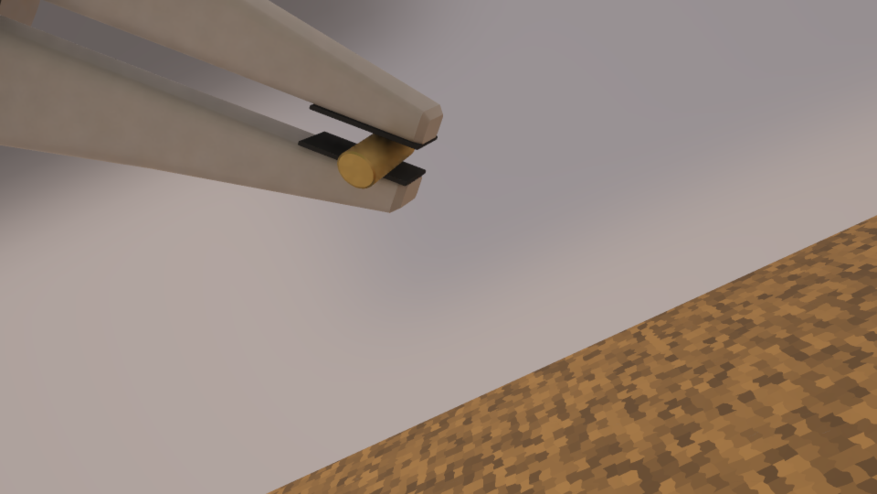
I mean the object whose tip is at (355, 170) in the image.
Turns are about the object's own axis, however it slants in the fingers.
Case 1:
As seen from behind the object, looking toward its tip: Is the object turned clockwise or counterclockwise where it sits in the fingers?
Counterclockwise
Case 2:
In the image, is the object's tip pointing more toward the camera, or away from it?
Toward
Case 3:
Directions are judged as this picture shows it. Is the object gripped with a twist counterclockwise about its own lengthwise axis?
No
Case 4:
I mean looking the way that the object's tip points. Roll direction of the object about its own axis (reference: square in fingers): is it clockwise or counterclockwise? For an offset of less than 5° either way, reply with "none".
Counterclockwise
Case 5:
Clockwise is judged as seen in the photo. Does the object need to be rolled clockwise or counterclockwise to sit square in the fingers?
Counterclockwise
